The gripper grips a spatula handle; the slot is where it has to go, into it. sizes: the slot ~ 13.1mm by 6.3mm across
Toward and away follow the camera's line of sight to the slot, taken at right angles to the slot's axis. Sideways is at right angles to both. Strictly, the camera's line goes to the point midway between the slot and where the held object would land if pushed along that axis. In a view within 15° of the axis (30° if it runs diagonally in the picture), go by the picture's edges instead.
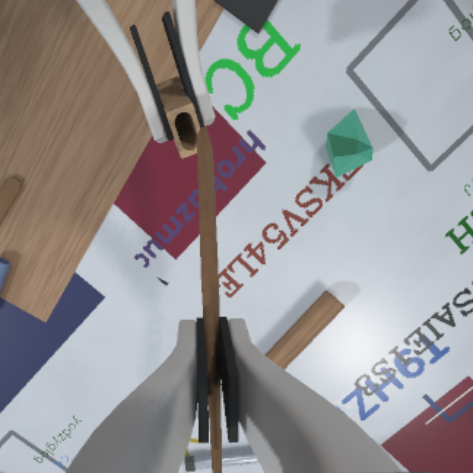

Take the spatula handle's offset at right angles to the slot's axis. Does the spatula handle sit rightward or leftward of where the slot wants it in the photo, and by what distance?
Rightward, 5 mm
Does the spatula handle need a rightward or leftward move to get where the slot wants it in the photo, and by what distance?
Leftward, 5 mm
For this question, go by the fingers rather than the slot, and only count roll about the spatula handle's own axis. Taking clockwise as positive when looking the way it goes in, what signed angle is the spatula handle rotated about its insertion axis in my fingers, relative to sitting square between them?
-14°
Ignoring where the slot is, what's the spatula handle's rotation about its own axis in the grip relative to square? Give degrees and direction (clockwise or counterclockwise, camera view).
14° counterclockwise
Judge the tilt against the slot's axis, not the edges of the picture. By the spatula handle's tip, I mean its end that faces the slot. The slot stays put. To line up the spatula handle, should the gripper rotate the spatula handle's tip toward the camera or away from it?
Rotate the tip 24° away from the camera.
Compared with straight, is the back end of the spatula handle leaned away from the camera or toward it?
Away from the camera
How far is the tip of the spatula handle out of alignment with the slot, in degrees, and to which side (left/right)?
20 degrees, right
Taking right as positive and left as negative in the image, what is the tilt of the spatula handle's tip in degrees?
20°
